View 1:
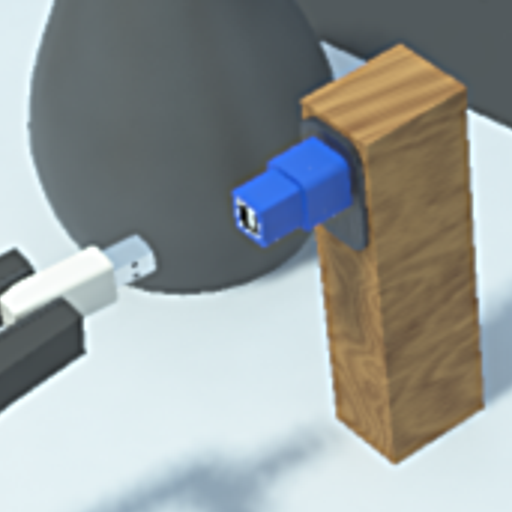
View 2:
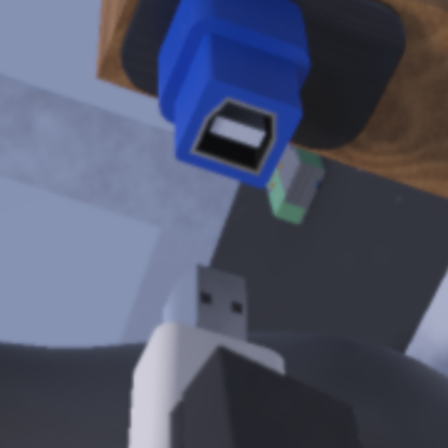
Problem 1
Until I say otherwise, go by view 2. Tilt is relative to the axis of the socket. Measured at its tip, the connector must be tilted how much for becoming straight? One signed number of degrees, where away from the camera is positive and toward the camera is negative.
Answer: +4°
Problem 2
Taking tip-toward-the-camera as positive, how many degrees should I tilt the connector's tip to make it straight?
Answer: -4 degrees
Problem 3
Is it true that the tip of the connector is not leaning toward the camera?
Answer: No
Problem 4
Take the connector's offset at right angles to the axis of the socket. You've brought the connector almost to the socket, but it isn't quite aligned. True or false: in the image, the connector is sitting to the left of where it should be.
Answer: True
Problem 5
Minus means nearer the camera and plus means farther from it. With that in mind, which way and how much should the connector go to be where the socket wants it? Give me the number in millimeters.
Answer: -3.7 mm
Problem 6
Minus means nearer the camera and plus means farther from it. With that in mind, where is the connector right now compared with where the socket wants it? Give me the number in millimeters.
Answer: +3.7 mm
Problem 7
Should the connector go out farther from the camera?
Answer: No
